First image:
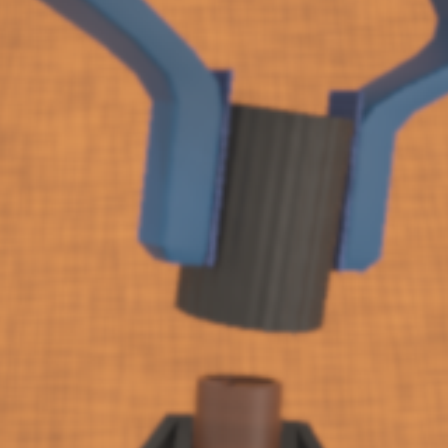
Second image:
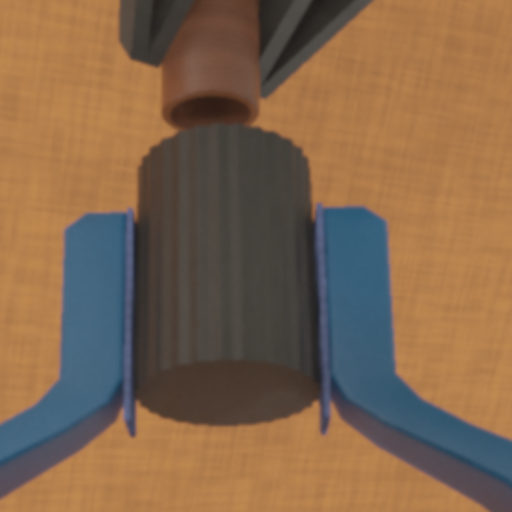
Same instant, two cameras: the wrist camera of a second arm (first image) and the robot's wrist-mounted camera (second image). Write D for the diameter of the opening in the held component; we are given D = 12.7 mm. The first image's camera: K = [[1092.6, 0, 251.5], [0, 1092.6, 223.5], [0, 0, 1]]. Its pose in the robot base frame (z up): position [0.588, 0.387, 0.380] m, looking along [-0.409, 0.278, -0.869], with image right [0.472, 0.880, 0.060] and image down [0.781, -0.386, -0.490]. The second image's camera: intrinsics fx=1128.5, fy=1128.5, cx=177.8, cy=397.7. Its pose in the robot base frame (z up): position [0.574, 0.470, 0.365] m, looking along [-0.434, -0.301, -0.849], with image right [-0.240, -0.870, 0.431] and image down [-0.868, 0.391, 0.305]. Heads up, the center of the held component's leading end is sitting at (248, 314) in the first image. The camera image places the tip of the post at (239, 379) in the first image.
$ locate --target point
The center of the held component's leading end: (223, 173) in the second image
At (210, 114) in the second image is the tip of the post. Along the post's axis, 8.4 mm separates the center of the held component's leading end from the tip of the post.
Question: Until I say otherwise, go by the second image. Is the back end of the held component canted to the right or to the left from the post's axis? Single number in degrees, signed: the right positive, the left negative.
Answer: 0.1
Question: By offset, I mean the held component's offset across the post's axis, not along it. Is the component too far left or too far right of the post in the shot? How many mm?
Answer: Right, 1.4 mm
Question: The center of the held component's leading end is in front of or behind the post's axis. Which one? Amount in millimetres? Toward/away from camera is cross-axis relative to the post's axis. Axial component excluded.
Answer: in front, 3.1 mm
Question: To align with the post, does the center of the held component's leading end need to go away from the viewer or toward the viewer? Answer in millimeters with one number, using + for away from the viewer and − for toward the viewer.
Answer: 3.1
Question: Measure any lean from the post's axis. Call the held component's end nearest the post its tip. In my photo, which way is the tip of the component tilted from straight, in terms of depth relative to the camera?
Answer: Away from the camera
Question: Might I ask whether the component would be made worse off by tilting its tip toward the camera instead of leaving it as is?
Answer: No
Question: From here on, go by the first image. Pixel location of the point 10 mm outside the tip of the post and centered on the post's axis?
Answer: (244, 300)
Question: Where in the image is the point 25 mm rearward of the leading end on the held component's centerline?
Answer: (278, 113)
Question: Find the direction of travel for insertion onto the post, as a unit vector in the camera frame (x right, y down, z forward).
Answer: [-0.06, 1.00, -0.02]
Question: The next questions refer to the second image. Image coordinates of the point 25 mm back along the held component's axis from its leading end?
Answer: (227, 390)
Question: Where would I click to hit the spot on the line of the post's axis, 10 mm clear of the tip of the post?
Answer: (211, 199)
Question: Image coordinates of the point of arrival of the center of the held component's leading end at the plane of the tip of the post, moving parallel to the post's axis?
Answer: (222, 101)
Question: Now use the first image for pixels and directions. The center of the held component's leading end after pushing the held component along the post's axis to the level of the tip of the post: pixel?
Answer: (244, 382)
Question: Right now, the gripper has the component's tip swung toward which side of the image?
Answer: Left
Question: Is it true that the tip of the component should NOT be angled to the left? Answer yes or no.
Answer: yes
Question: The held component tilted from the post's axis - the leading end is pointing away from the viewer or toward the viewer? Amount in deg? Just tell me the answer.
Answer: away, 7.6 degrees
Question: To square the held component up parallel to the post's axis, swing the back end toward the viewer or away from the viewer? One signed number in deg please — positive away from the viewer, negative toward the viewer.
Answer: 7.6
